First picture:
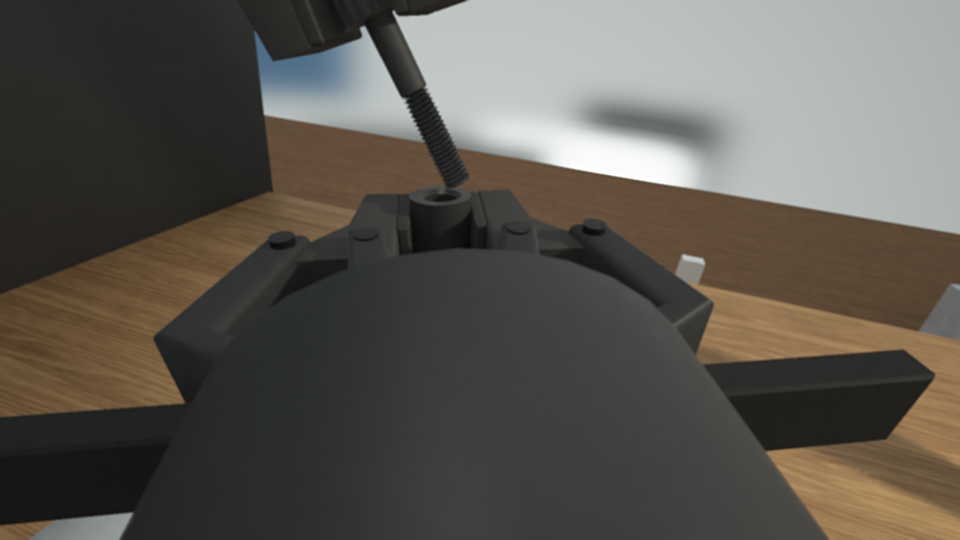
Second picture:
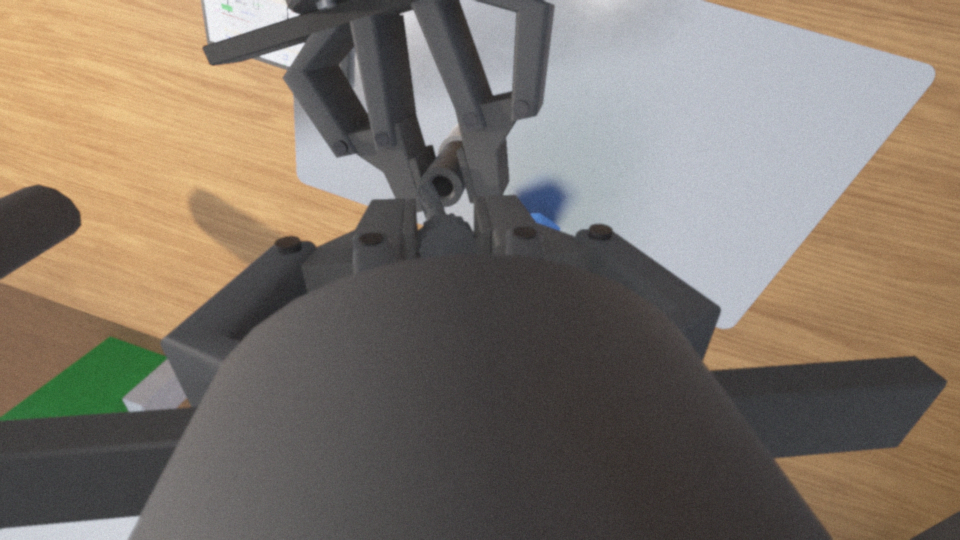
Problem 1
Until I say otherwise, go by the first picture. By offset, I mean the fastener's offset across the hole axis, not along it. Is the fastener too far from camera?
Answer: No

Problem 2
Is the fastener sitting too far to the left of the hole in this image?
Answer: No

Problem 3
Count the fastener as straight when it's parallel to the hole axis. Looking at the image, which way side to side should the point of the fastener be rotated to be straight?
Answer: Left

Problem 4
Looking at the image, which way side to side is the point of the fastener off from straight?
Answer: Right
